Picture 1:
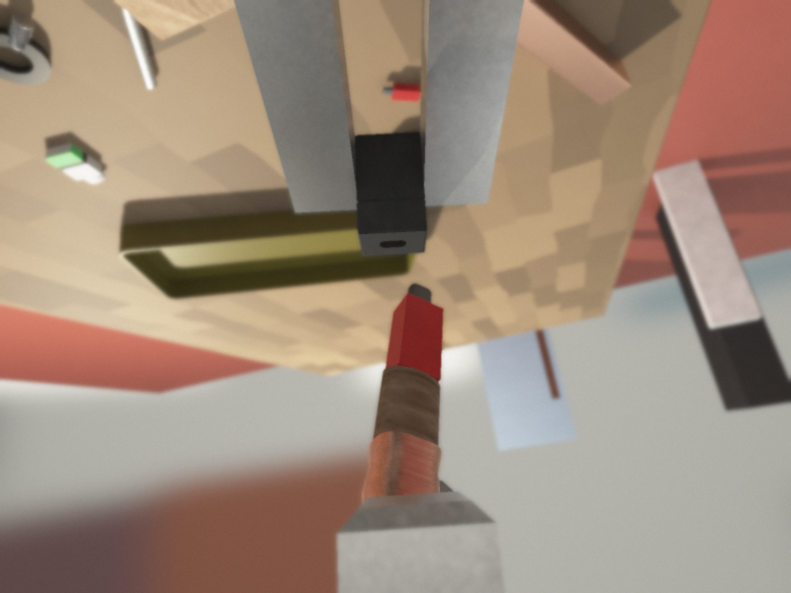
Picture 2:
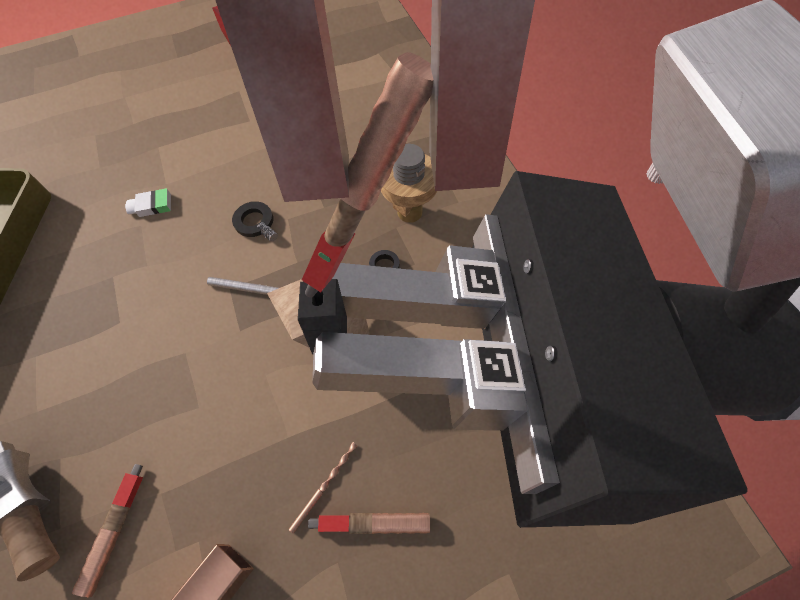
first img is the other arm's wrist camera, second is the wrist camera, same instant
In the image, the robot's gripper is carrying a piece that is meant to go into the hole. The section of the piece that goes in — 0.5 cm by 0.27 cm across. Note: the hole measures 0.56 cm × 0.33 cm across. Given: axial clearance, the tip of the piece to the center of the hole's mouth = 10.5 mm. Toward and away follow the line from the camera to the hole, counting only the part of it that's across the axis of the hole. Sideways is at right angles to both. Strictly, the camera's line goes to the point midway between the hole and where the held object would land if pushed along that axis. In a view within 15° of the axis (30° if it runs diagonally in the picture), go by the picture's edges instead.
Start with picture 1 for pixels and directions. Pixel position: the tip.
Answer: (420, 289)
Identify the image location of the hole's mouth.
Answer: (393, 244)
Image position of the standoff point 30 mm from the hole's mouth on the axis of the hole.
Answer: (400, 388)
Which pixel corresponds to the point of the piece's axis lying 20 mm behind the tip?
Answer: (412, 367)
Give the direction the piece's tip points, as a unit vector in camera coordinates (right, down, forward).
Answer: [0.10, -0.68, 0.72]
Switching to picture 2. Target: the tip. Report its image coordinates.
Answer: (311, 292)
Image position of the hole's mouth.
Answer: (317, 298)
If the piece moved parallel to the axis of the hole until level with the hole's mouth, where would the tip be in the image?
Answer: (318, 311)
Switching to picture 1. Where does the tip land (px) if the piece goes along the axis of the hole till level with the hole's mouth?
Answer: (416, 242)
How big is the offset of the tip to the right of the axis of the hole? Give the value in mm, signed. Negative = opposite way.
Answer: 5.0
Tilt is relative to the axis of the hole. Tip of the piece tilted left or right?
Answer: Right
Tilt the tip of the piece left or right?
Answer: Left
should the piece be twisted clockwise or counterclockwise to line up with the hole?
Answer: counterclockwise
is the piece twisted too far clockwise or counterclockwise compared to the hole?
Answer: clockwise
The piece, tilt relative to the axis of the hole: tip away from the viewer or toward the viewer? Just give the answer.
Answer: away
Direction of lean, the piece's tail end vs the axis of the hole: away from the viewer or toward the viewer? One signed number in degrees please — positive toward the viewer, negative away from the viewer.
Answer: 28
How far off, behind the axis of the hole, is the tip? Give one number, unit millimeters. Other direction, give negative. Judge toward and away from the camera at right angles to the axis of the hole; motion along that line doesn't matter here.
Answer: -0.1
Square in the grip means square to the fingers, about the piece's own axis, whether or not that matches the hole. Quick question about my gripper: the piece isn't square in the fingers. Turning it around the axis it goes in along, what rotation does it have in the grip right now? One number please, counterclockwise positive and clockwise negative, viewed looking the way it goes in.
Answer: -25°
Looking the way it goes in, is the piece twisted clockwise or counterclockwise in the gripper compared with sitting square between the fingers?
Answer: It's twisted clockwise in the gripper.
